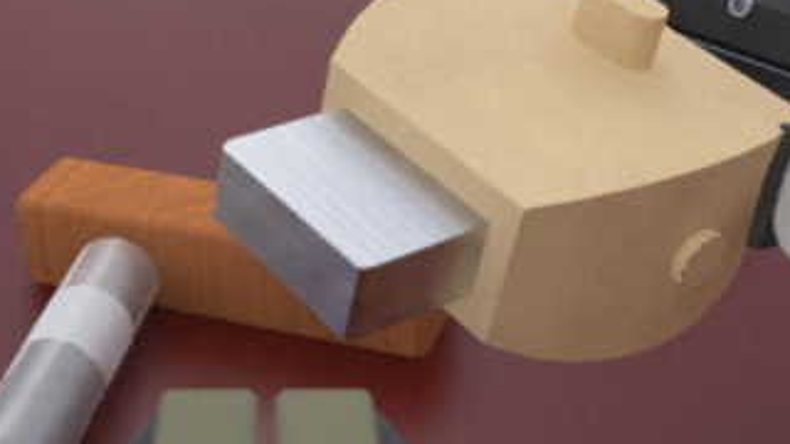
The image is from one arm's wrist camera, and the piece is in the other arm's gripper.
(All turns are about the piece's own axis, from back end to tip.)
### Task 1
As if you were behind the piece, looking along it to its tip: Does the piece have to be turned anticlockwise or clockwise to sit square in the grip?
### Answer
Clockwise

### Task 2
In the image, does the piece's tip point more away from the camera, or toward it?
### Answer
Toward

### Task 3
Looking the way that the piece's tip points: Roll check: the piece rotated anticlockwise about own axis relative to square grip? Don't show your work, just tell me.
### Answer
Yes

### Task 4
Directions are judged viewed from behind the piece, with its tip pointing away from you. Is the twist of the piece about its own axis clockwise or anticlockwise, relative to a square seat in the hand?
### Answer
Anticlockwise

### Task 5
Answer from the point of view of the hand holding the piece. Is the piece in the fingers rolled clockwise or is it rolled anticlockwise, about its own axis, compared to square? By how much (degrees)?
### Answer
11.8° anticlockwise
